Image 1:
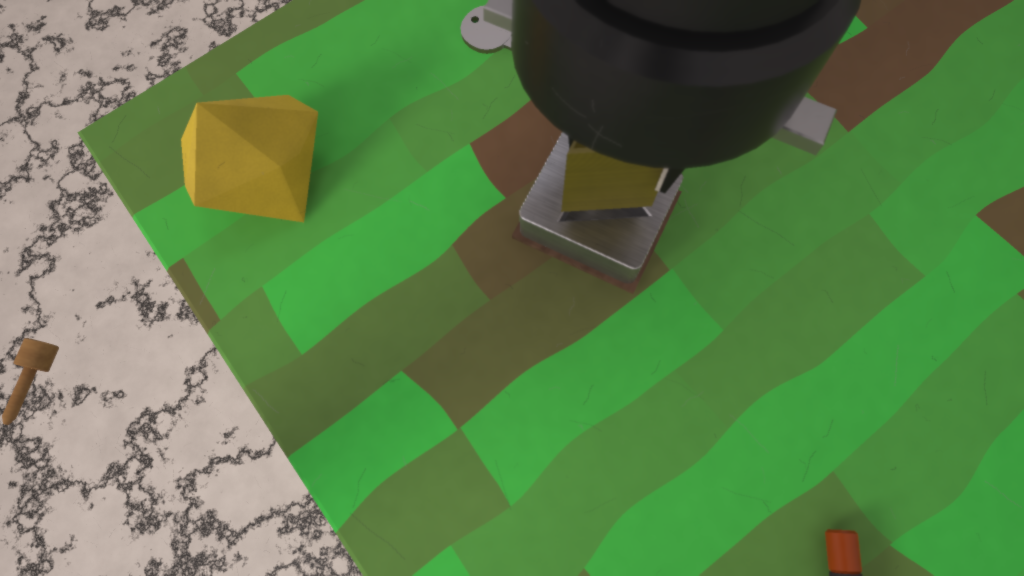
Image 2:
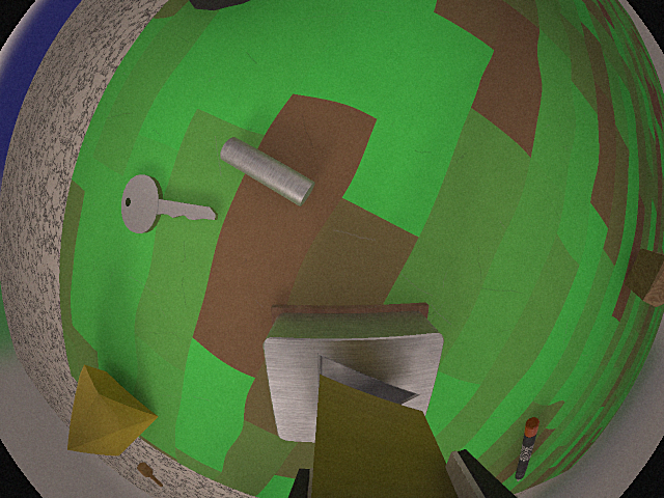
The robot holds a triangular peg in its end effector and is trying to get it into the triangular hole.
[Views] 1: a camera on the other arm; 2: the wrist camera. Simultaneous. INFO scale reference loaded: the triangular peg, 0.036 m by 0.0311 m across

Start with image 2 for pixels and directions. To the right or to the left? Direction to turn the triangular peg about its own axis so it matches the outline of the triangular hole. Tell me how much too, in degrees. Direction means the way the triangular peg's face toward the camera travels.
0°
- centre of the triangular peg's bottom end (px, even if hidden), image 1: (603, 186)
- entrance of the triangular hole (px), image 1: (601, 194)
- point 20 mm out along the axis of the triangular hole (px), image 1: (607, 171)
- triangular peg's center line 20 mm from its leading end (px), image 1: (609, 162)
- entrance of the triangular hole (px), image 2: (354, 401)
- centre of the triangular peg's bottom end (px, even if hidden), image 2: (355, 415)
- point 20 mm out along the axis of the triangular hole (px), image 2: (359, 448)
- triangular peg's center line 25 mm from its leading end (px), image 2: (364, 484)
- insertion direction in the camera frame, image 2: [0.00, -0.11, 0.99]
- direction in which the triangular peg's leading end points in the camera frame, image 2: [0.00, -0.11, 0.99]
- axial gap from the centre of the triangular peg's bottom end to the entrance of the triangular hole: 6.8 mm
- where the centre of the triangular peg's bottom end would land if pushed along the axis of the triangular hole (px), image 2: (354, 401)
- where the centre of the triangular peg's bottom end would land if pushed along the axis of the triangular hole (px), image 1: (601, 194)
